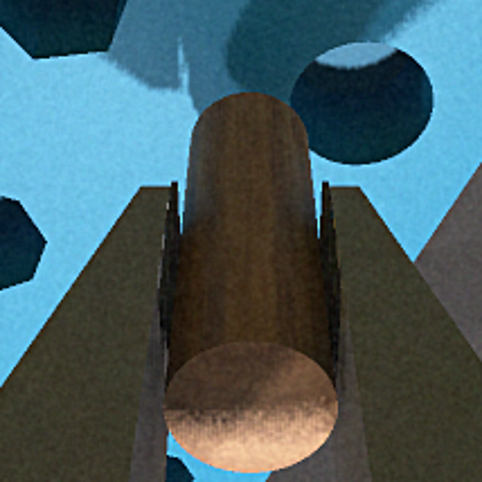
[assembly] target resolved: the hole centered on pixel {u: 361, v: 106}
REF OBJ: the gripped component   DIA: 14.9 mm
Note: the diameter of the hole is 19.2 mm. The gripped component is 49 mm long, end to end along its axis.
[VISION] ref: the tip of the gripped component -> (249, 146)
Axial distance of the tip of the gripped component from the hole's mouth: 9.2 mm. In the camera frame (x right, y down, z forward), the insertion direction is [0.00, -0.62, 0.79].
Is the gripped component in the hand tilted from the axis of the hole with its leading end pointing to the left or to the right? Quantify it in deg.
Left, 1°
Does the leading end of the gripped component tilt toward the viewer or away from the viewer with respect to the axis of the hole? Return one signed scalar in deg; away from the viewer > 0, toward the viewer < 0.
+7
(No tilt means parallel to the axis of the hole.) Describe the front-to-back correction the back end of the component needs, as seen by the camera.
Leaning away from the camera
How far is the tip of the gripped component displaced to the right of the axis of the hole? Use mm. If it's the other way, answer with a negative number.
-15
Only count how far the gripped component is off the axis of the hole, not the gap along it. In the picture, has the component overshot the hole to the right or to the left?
It has overshot to the left.
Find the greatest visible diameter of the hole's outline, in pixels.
145 px
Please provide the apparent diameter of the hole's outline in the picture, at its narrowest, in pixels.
121 px
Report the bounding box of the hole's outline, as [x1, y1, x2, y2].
[289, 42, 433, 165]
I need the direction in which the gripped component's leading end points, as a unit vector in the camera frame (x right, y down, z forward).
[0.00, -0.52, 0.85]
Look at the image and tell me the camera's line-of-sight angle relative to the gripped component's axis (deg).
28°
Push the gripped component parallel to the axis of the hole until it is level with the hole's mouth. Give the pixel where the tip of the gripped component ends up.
(249, 107)
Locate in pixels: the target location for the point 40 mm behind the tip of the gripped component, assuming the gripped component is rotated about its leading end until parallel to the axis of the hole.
(250, 383)
